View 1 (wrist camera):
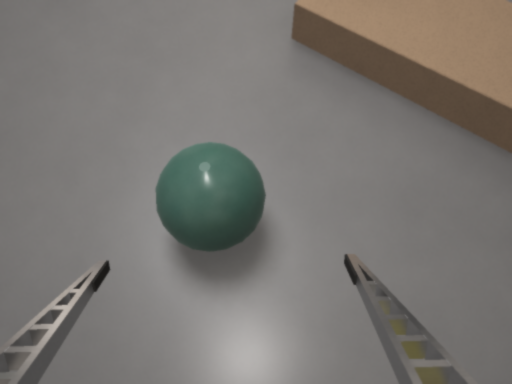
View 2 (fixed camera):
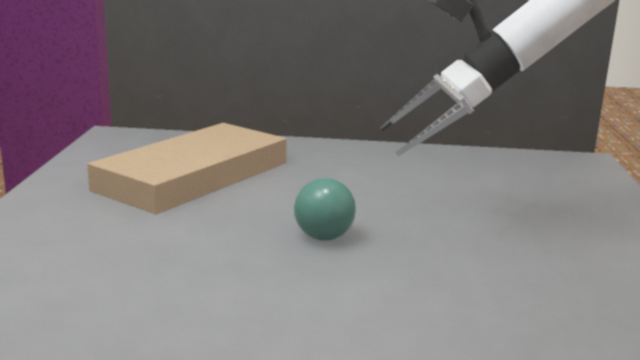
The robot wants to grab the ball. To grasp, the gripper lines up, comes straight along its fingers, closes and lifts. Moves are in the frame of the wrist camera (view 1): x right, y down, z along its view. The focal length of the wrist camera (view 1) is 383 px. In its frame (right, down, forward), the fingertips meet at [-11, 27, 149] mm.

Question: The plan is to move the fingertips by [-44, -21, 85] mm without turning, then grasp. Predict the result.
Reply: A finger hits the ball on the way in.
